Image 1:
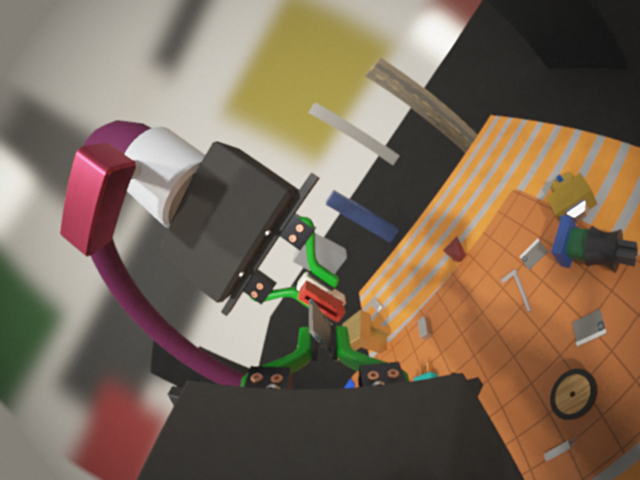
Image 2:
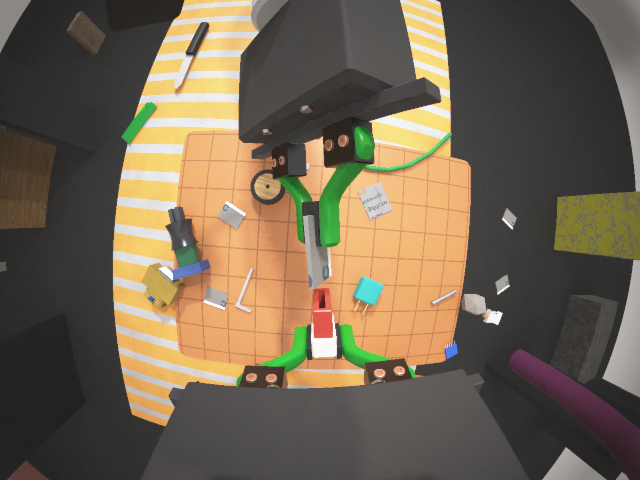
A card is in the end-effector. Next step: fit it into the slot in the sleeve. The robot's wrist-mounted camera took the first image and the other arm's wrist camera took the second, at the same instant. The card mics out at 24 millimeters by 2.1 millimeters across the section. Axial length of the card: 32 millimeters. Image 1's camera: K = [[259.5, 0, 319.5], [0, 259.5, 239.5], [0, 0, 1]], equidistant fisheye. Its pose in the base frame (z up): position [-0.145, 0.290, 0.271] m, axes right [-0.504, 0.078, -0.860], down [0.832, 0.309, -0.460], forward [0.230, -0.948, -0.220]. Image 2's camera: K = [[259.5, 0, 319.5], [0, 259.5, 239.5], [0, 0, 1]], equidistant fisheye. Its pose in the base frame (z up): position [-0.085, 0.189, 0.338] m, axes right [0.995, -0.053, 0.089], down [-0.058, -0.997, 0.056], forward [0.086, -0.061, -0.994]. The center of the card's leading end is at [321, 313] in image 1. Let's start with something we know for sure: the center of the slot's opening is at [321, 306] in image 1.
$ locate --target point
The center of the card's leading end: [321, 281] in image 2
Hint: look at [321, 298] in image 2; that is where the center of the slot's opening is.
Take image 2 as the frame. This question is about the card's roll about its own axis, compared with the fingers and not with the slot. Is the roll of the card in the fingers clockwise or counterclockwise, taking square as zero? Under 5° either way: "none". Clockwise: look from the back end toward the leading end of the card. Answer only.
Counterclockwise

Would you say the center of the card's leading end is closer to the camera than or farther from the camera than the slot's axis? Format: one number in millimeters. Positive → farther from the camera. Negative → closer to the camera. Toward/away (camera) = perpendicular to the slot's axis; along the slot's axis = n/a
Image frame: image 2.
0

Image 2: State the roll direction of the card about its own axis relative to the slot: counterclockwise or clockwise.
Clockwise

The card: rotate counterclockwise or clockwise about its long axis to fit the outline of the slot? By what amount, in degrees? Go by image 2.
Counterclockwise, 22°

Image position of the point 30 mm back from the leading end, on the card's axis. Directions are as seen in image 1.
[324, 344]

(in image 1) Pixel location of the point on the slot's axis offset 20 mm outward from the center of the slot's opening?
[322, 324]

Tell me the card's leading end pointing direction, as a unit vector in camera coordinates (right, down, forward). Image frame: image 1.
[-0.04, -0.26, 0.97]

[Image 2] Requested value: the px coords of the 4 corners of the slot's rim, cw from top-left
[318, 289], [324, 289], [325, 308], [318, 308]

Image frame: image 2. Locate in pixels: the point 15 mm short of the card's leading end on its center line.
[319, 251]

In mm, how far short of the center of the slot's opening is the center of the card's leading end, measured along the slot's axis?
8 mm

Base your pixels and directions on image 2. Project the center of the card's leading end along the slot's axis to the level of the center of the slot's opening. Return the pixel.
[322, 298]

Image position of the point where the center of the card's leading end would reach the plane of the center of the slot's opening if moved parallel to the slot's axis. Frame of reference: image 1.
[321, 306]

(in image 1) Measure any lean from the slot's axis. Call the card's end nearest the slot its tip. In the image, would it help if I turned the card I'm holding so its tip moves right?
Yes
